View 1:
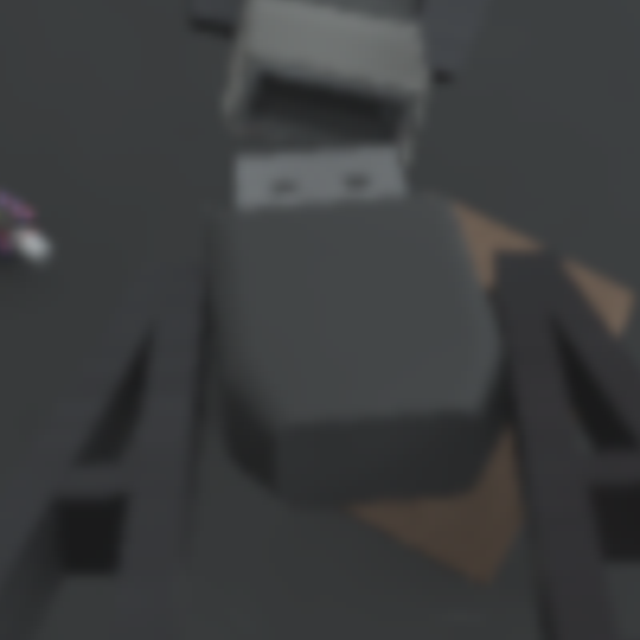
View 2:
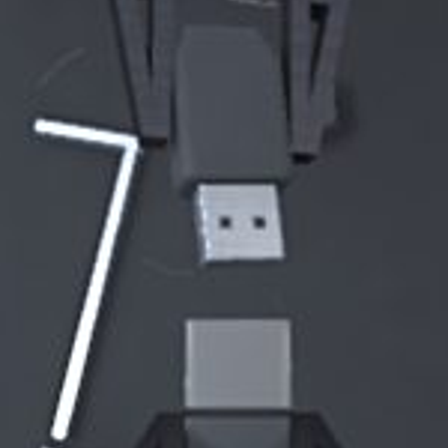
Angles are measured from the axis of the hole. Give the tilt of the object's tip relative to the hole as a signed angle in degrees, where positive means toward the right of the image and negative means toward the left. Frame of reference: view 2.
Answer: +6°
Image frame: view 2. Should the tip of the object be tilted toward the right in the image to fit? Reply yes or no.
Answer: no
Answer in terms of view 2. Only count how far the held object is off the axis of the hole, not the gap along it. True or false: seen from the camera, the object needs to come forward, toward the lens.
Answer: True
